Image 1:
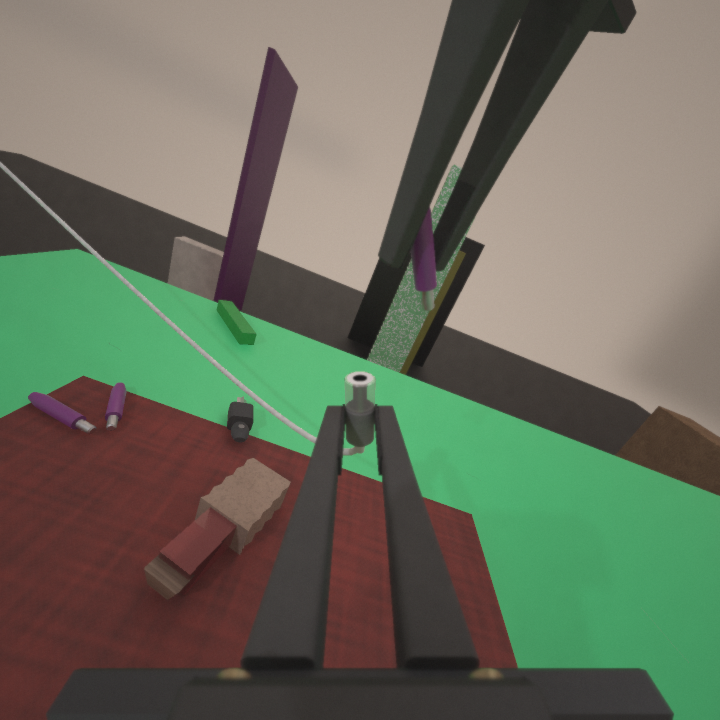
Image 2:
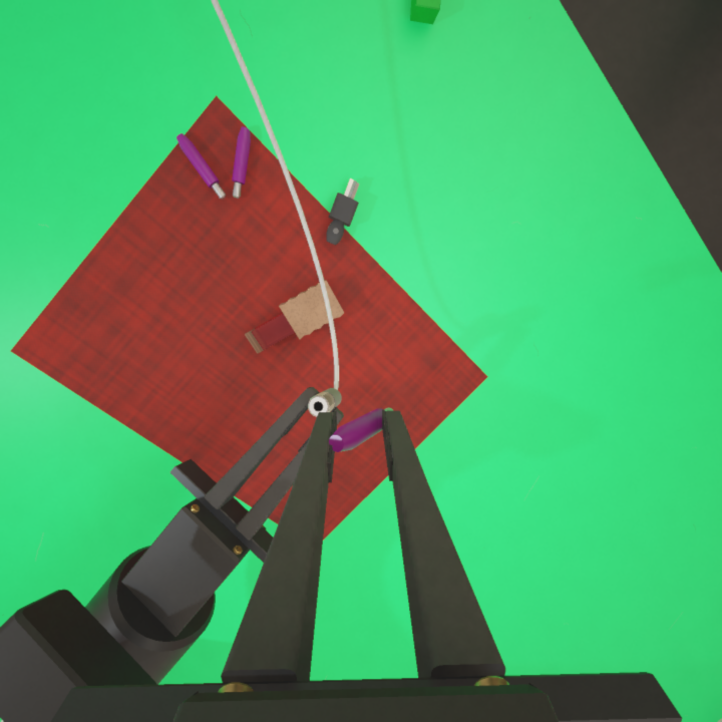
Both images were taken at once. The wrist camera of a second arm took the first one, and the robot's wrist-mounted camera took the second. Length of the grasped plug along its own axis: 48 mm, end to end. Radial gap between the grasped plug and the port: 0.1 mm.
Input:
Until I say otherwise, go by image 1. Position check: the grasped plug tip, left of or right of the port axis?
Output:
right
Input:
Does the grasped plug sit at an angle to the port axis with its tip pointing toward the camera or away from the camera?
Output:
away
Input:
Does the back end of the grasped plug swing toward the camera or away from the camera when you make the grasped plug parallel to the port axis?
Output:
away
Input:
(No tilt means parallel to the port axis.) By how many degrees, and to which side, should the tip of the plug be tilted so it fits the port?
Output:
11° to the left
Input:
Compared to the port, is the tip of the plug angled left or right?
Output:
Right.
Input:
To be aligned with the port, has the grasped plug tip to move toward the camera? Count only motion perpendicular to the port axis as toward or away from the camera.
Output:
yes
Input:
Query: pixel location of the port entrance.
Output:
(360, 378)
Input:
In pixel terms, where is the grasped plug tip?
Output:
(428, 308)
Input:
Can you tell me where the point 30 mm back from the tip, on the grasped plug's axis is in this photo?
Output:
(421, 241)
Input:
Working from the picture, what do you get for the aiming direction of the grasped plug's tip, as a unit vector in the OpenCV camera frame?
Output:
[0.21, 0.77, 0.61]
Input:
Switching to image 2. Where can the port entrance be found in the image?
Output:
(318, 406)
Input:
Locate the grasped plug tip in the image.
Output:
(389, 413)
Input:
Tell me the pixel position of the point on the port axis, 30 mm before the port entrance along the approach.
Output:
(298, 419)
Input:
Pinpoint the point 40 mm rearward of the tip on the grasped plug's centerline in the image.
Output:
(347, 437)
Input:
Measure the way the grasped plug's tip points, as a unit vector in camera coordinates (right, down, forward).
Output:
[0.46, -0.08, 0.89]
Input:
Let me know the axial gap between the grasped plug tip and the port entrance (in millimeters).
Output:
19.5 mm
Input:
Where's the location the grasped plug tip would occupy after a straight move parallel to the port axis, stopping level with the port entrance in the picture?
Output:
(393, 405)
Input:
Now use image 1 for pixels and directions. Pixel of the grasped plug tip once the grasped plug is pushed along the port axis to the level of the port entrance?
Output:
(424, 349)
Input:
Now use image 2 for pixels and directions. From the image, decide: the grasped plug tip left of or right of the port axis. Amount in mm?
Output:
right, 40.6 mm
